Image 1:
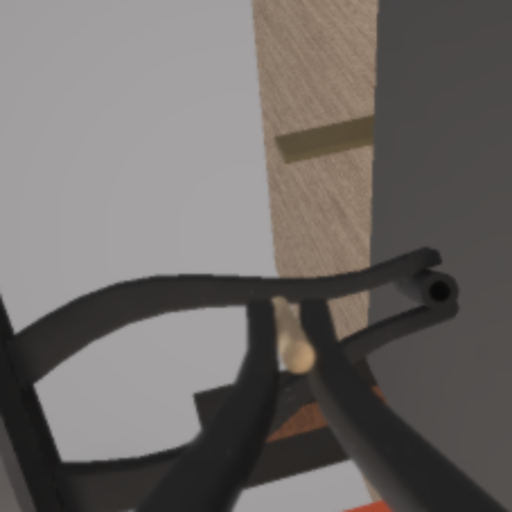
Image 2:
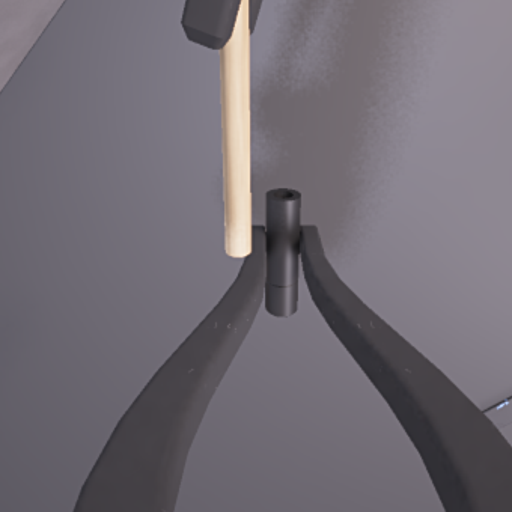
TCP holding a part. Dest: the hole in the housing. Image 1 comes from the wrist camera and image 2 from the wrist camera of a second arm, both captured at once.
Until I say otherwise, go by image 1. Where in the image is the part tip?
(279, 306)

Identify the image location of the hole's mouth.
(439, 291)

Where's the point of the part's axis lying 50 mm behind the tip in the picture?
(292, 343)

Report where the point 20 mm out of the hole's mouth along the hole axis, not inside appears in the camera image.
(466, 300)

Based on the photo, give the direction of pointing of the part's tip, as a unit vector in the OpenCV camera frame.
[0.00, -0.01, 1.00]

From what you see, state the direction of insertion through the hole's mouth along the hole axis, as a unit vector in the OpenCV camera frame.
[0.00, -0.01, 1.00]

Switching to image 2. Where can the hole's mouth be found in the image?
(283, 194)

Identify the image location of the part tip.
(238, 250)

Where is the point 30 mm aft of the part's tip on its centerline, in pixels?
(234, 66)

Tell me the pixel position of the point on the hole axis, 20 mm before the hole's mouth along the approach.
(284, 109)

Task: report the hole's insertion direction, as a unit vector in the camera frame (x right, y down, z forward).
[0.01, 0.93, 0.37]

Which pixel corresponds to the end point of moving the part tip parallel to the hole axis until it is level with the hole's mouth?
(238, 268)

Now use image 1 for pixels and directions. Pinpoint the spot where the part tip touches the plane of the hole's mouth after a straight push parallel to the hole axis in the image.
(278, 304)

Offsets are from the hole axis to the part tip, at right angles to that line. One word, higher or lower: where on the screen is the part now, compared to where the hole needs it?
lower

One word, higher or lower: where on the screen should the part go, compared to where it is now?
higher

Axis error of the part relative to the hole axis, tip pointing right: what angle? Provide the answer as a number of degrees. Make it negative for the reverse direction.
0

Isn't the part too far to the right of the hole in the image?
No

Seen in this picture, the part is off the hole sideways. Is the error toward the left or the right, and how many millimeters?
Toward the left, 35 mm

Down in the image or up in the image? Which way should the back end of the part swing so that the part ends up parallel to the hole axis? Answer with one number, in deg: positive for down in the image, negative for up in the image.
0

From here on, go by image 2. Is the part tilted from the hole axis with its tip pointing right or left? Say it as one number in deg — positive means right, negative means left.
0
